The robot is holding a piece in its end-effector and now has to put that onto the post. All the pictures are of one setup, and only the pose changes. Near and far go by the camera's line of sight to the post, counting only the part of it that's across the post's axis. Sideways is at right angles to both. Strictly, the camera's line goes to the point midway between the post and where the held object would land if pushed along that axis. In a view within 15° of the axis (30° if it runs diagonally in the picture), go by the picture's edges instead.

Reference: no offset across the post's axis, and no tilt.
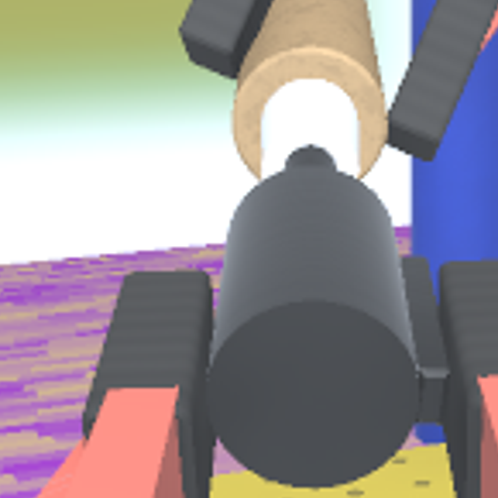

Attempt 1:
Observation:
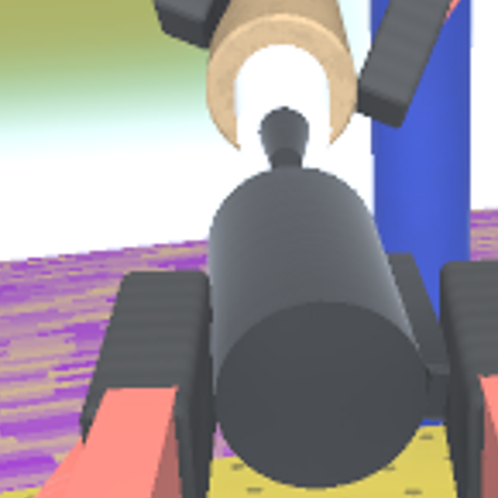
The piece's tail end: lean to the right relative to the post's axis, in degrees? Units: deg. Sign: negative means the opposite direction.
3

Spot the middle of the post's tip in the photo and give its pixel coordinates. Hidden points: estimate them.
(286,163)

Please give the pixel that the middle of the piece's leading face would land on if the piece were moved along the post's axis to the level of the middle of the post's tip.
(288,183)

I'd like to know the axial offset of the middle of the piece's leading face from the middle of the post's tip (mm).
17.4

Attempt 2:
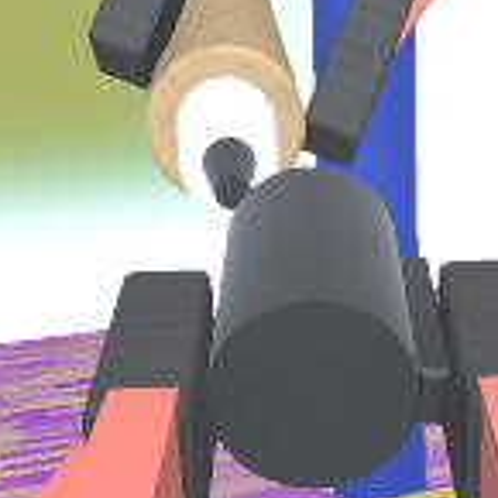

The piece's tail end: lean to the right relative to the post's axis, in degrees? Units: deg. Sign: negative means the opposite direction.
-5

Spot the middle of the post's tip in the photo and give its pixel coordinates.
(232,192)

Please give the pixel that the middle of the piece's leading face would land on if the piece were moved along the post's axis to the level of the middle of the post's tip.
(305,220)

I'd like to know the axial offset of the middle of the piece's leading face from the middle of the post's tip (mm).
7.9

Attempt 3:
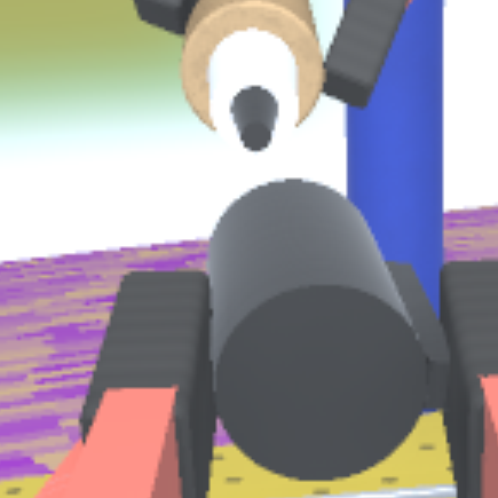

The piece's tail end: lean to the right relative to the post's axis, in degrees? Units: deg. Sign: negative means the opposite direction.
2

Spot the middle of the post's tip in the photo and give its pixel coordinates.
(256,137)

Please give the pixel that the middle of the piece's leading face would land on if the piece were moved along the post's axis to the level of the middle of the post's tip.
(281,163)

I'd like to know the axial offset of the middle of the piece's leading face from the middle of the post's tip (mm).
28.8

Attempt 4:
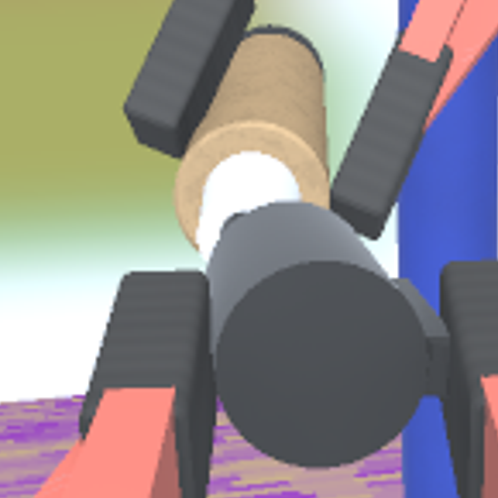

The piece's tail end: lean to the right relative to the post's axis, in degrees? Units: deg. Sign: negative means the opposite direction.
5

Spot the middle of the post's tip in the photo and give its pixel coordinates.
(241,266)

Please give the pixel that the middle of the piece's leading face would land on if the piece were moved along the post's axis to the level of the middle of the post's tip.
(289,261)

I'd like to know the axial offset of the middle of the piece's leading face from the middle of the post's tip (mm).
7.3

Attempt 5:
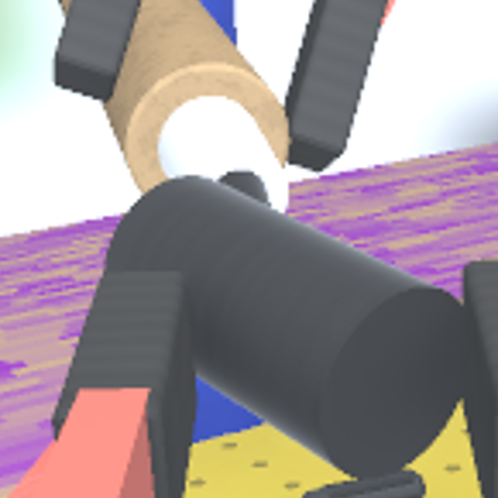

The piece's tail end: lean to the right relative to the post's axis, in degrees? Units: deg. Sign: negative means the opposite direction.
23

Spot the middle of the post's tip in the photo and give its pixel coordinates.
(262,235)

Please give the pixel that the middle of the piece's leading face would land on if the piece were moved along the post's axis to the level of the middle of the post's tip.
(170,244)

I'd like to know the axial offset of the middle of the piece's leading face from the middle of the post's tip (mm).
3.5

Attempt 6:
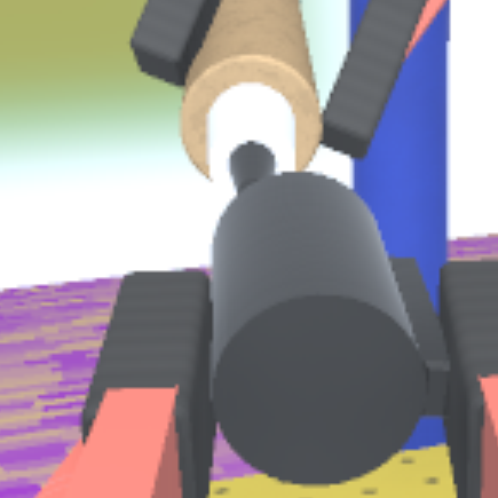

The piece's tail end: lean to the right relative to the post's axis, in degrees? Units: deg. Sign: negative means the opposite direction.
1

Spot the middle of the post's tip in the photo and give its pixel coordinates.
(252,193)

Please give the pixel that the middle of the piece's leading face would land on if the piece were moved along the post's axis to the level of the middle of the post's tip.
(287,165)

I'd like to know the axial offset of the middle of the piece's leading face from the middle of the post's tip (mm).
26.9

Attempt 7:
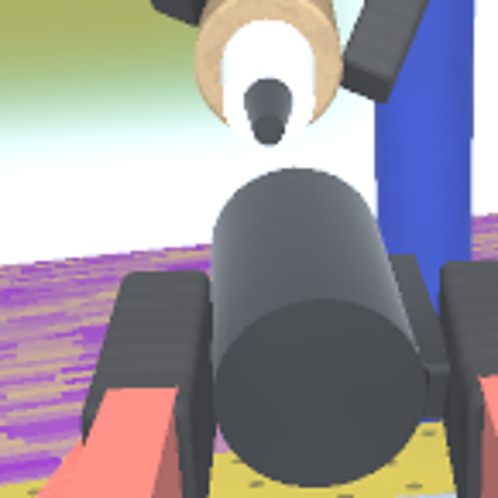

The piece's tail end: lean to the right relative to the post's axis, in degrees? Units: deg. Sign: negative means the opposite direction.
2

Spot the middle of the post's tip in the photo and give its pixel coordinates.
(268,130)

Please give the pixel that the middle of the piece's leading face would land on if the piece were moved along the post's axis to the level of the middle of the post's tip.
(292,171)

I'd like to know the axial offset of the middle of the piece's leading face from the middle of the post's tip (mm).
22.1
